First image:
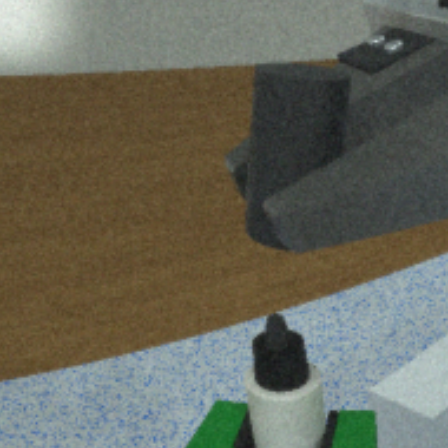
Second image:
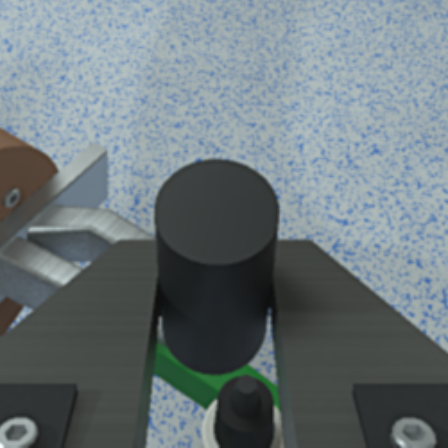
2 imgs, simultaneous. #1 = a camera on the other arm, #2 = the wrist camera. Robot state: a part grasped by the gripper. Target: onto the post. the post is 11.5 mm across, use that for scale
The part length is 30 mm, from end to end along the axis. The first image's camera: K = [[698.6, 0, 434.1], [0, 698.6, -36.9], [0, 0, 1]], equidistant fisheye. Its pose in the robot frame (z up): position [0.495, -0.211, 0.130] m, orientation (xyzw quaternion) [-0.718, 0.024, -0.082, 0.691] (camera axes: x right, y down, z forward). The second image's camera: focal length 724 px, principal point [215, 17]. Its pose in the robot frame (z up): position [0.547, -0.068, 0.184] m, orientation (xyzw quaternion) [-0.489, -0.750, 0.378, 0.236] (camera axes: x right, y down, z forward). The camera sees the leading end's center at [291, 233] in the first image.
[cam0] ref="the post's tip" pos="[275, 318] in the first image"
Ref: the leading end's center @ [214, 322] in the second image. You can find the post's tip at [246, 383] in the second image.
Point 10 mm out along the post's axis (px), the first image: [270, 274]
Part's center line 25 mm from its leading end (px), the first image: [300, 98]
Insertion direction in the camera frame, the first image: [0.01, 1.00, 0.06]
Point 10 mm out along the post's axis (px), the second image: [248, 349]
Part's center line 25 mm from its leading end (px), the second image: [216, 229]
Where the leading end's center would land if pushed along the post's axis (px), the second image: [212, 398]
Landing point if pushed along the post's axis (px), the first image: [299, 329]
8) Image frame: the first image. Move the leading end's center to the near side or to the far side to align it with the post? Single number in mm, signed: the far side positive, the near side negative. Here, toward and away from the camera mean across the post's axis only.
+4.8
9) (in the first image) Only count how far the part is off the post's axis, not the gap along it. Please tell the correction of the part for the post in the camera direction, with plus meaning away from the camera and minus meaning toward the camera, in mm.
+4.8 mm
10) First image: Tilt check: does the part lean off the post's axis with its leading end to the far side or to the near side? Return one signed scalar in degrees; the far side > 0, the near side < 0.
-2
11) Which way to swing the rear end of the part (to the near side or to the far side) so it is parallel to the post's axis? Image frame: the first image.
Near side
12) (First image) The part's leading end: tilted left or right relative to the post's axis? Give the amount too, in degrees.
Left, 7°
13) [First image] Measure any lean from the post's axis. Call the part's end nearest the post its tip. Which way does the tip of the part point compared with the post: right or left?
Left
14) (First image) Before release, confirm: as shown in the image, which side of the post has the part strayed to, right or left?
Right
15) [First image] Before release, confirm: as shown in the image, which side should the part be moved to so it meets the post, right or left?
Left
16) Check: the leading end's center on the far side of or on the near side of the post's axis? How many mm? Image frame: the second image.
Near side, 3.0 mm
